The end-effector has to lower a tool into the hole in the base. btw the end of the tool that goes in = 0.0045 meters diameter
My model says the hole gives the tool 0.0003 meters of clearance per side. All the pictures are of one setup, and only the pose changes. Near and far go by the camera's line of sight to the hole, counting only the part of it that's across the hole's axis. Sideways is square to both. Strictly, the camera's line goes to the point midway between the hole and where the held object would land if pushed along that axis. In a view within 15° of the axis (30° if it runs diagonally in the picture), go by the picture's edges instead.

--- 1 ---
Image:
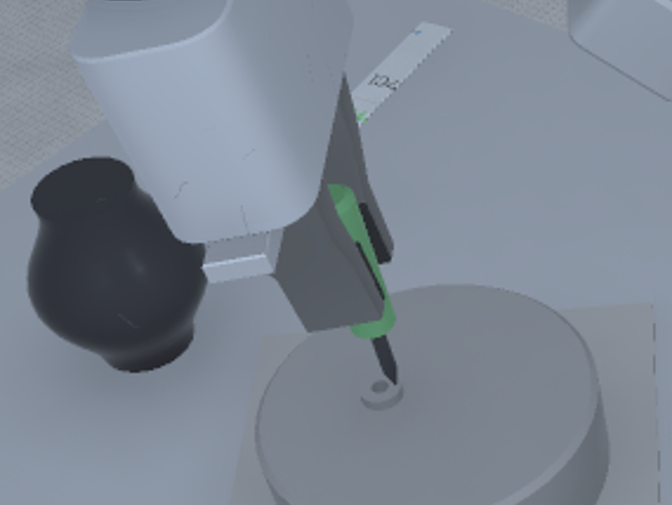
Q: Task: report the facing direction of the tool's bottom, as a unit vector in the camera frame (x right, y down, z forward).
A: [0.09, 0.65, 0.76]

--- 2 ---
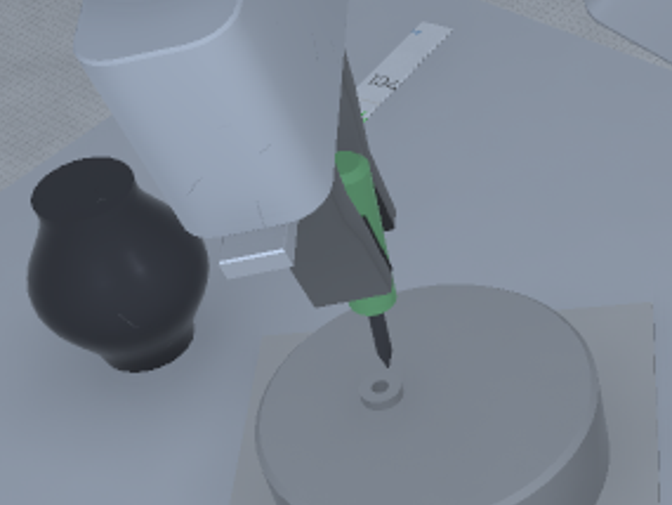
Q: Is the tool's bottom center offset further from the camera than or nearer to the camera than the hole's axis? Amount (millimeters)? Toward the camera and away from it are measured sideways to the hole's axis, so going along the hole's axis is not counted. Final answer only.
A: 6 mm nearer
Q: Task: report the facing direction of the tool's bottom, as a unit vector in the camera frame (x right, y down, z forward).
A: [0.01, 0.68, 0.74]

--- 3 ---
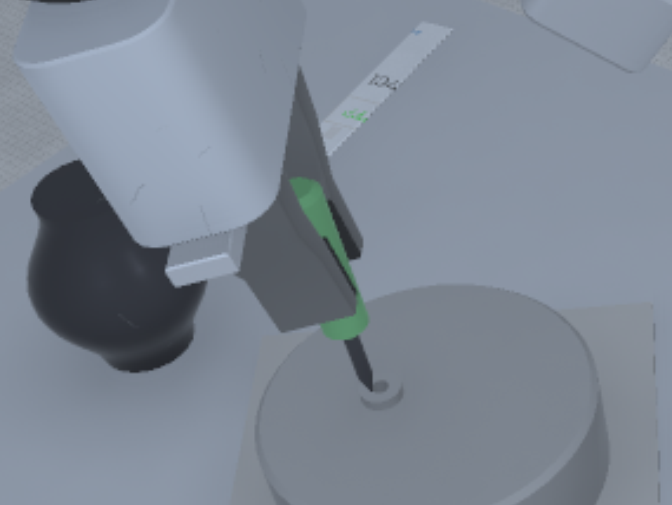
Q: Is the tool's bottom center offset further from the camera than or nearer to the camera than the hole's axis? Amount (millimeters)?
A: 7 mm nearer
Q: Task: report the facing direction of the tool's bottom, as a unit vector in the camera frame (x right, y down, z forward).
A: [0.11, 0.69, 0.72]

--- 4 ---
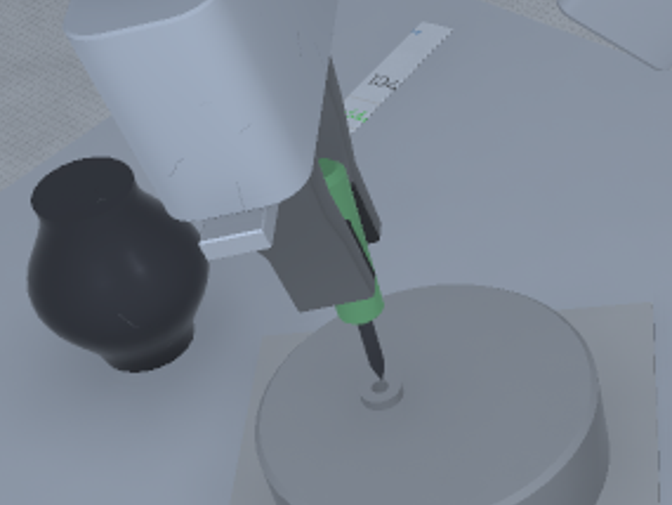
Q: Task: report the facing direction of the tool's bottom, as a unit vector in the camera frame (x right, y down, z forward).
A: [0.08, 0.73, 0.68]

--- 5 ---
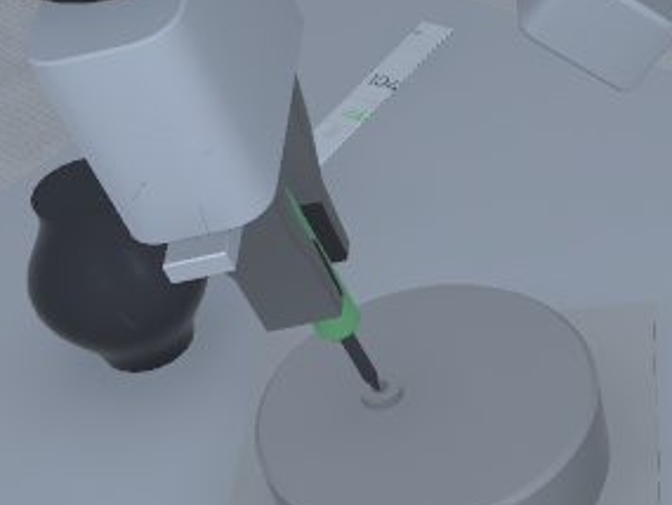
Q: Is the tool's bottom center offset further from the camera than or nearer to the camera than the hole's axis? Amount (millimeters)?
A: 2 mm nearer
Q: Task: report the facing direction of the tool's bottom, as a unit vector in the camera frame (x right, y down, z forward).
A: [0.28, 0.69, 0.67]

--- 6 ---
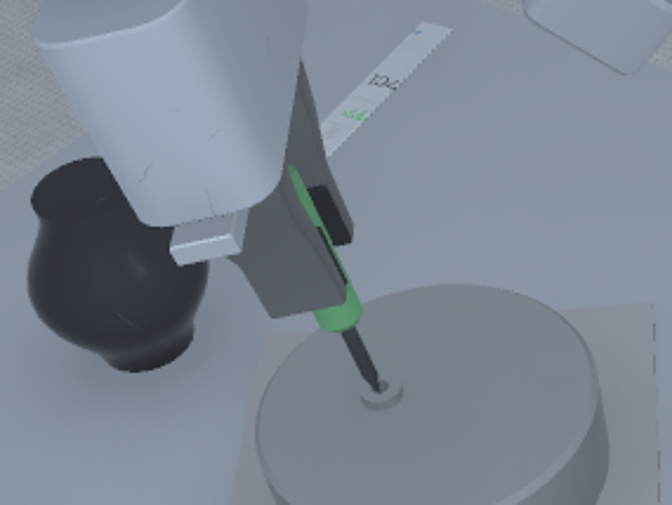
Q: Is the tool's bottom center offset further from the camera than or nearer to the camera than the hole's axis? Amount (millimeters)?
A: 4 mm nearer
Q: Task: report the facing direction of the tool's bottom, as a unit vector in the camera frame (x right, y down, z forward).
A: [0.27, 0.78, 0.56]

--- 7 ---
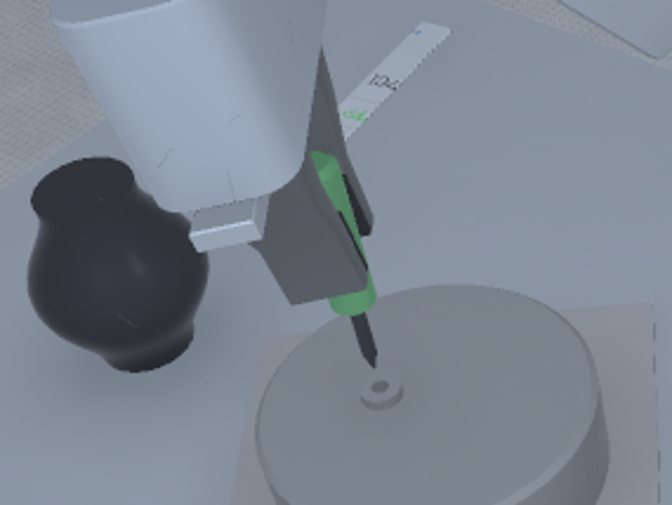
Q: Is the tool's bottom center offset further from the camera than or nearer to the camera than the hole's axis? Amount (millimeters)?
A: 0 mm
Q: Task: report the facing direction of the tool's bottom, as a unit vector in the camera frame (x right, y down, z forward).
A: [0.07, 0.69, 0.72]

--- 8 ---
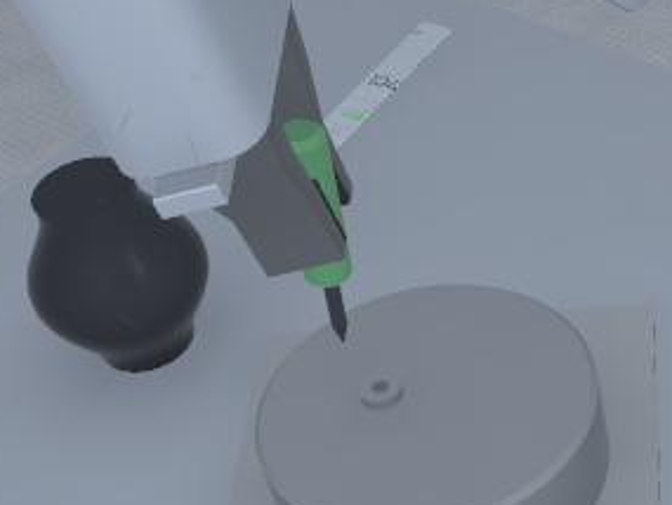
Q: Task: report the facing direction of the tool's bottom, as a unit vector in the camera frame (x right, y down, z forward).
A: [-0.01, 0.68, 0.73]
